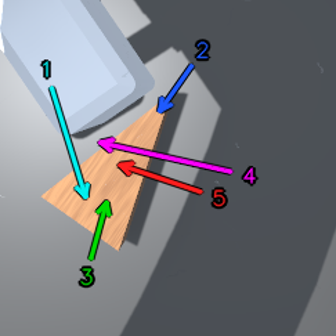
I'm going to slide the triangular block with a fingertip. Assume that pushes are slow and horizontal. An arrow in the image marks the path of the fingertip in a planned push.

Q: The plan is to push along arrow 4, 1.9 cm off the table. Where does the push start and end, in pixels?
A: From (230, 171) to (100, 142)

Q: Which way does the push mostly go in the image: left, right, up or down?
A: left

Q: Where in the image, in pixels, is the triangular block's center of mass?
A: (113, 176)

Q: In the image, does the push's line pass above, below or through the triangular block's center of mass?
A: Above it

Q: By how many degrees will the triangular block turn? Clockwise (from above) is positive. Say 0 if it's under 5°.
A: -46
